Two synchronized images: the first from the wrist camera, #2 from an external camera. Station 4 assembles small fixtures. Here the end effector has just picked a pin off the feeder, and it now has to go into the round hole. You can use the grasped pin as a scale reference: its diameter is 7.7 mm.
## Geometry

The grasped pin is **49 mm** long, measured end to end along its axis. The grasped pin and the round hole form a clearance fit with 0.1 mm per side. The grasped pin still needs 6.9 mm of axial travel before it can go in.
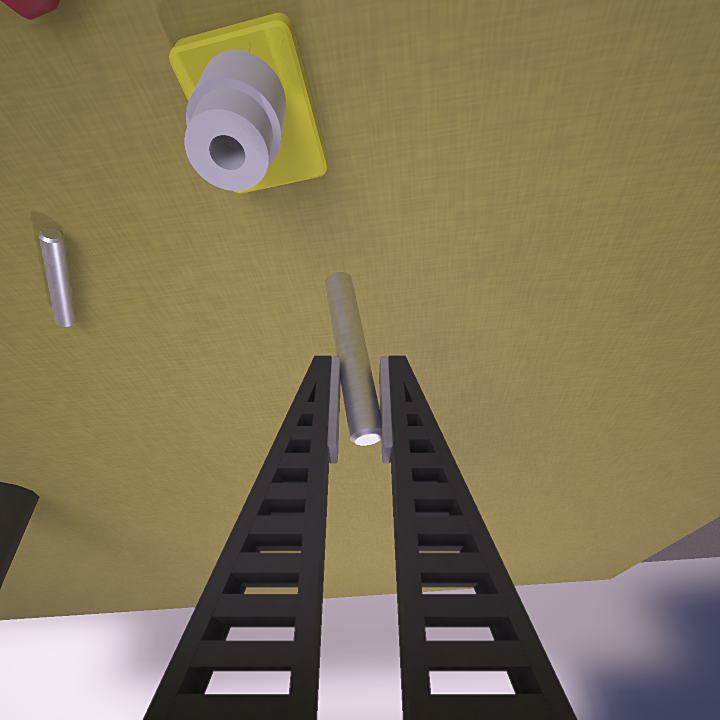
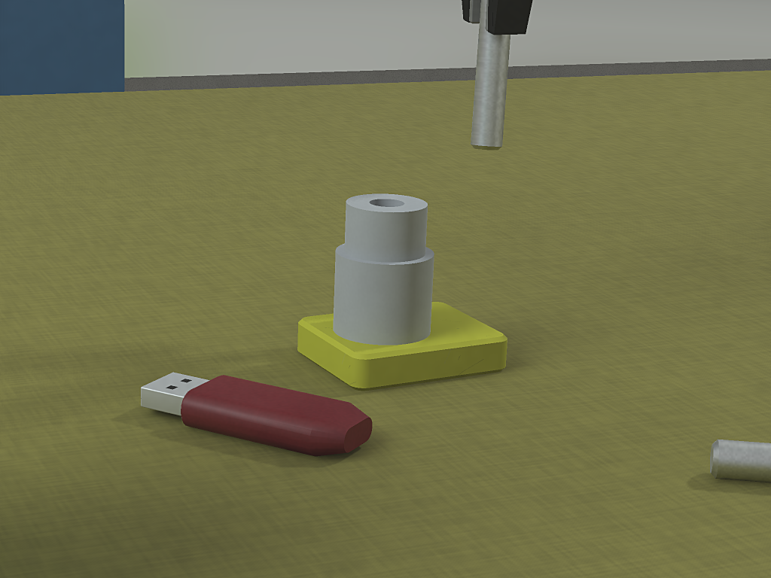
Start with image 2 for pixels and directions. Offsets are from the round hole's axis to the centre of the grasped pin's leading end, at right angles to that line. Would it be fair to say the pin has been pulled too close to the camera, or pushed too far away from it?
pushed
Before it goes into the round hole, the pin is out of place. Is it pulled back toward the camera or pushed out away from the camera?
Pushed out
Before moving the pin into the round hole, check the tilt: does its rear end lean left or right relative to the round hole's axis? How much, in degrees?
1 deg right
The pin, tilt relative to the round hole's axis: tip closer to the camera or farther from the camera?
closer
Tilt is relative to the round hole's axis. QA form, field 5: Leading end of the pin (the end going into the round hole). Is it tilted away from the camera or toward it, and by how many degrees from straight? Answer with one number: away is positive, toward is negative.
-8°
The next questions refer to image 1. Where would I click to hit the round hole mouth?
[227, 153]
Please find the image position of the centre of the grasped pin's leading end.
[338, 279]
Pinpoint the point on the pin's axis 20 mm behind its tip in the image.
[348, 335]
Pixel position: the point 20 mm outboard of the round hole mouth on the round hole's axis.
[211, 201]
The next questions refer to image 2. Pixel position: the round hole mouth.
[386, 202]
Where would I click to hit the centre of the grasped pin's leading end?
[486, 149]
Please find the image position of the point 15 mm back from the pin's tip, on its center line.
[490, 87]
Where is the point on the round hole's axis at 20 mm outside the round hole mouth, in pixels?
[390, 115]
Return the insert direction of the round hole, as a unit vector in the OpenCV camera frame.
[-0.04, 0.96, 0.27]
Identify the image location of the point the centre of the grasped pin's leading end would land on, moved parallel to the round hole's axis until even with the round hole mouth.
[484, 176]
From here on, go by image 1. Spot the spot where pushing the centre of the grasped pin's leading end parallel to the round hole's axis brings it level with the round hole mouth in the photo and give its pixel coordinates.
[338, 263]
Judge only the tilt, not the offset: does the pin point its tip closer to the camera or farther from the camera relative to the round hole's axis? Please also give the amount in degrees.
2 deg closer
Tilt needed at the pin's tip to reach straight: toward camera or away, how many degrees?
Away, 2°
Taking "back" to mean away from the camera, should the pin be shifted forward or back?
forward
